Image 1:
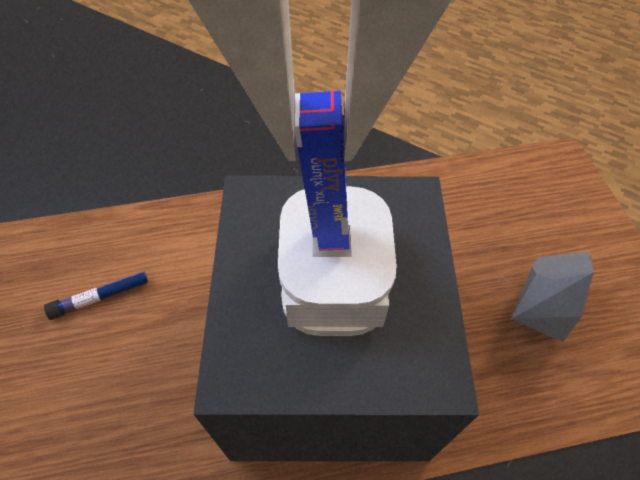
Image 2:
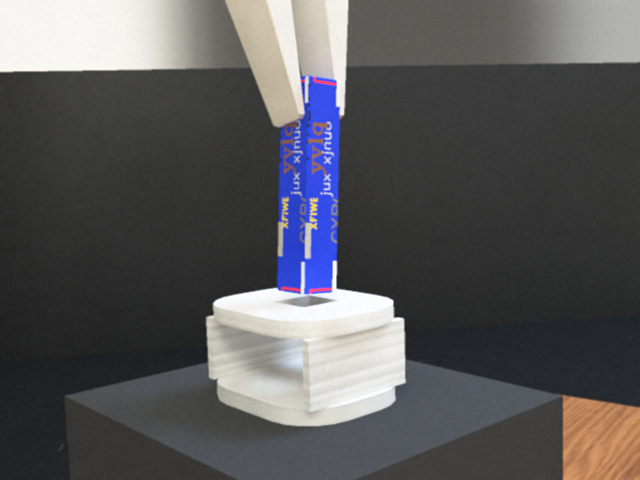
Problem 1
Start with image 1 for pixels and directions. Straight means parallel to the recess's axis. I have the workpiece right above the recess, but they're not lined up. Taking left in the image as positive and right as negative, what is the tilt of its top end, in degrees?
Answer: 5.0°
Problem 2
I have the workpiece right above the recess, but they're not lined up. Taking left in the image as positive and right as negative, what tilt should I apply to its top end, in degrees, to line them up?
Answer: -5.0°
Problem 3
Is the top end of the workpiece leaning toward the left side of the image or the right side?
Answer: Left side
